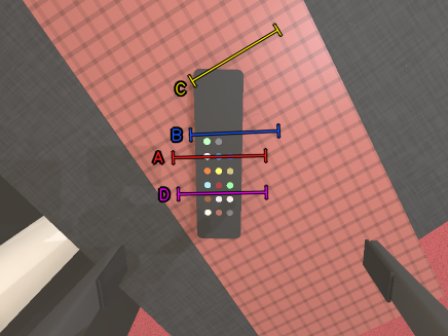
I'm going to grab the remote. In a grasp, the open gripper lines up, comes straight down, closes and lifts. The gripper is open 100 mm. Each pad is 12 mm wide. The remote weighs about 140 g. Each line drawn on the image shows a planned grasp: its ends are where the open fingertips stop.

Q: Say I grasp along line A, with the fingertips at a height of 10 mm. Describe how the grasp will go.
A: It's held firmly, and lifts cleanly.
